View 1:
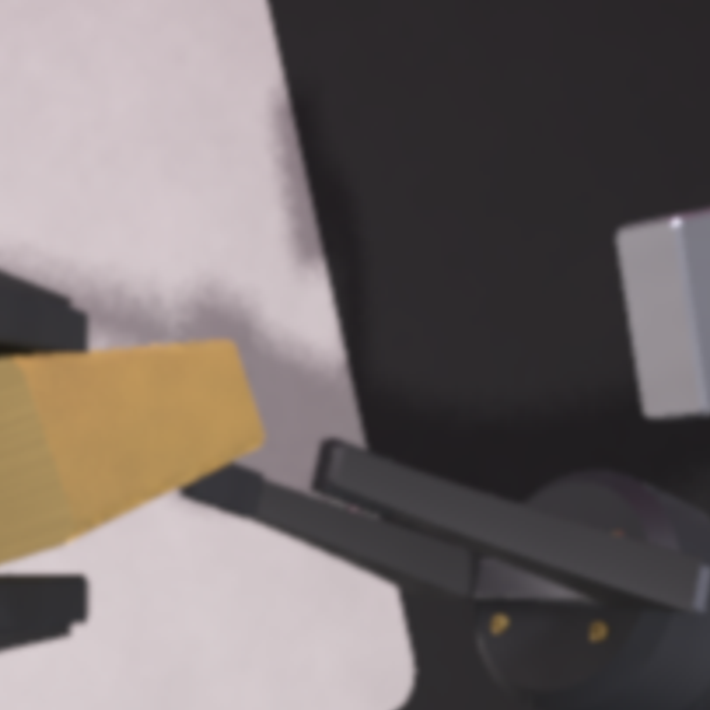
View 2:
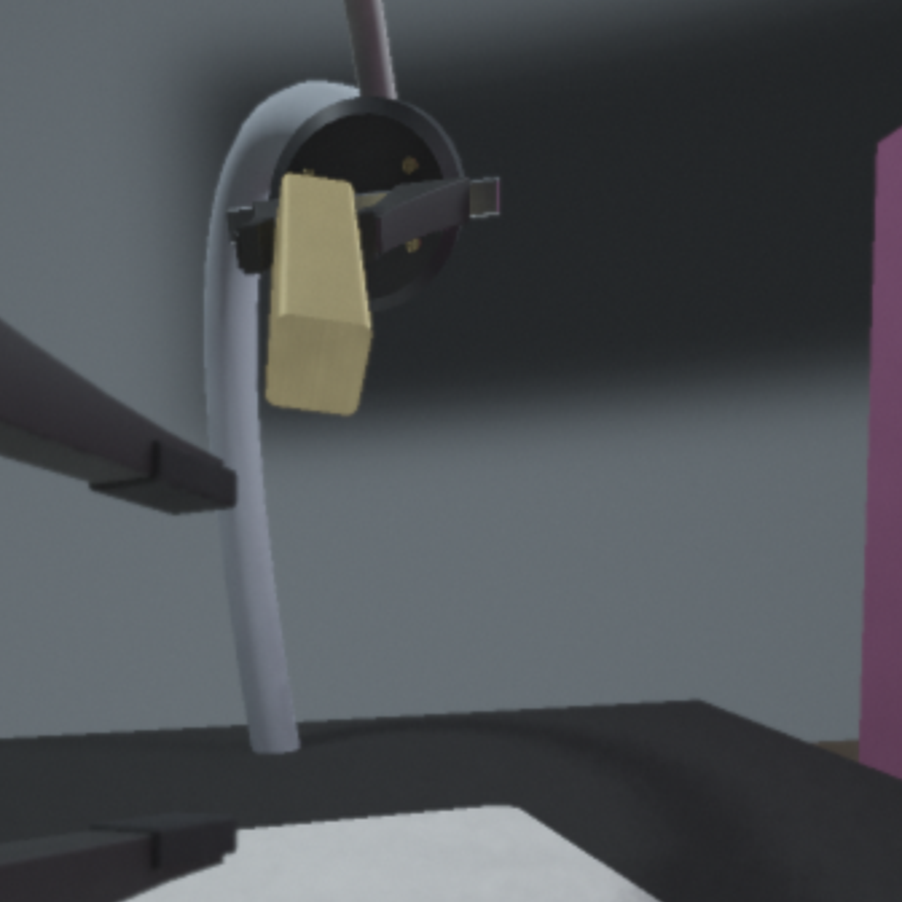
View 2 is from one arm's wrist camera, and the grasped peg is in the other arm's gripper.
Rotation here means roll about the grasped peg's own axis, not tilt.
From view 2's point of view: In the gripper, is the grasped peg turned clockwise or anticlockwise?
Clockwise

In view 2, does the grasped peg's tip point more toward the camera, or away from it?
Toward

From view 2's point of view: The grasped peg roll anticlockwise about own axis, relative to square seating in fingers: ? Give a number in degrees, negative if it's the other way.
-16.7

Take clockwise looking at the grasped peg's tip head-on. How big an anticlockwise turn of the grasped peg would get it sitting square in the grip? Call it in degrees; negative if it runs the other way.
16.7

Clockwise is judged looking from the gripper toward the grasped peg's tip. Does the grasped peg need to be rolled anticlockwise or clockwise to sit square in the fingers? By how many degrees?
Clockwise, 16.7°
